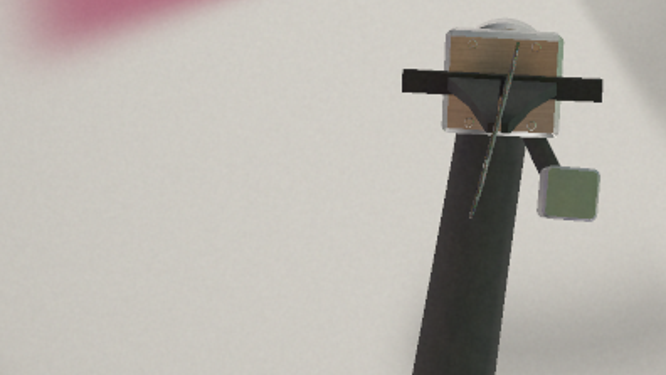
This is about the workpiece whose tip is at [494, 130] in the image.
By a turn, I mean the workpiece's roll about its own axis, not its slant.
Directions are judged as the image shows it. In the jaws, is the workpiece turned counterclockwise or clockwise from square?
clockwise
